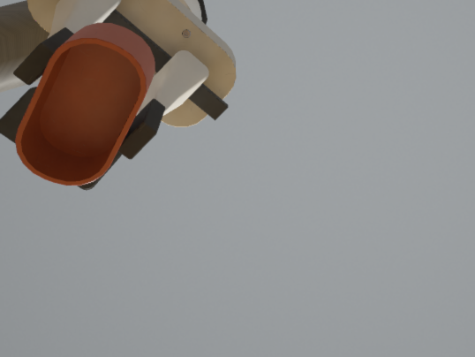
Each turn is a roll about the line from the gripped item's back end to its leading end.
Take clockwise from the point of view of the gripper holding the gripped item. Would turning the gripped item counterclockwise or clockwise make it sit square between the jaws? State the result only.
counterclockwise

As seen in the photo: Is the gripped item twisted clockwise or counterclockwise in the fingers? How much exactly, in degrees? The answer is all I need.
15 degrees counterclockwise

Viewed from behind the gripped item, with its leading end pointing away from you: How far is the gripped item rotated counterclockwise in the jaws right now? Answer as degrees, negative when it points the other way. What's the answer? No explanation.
-15

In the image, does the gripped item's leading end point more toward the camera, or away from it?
toward
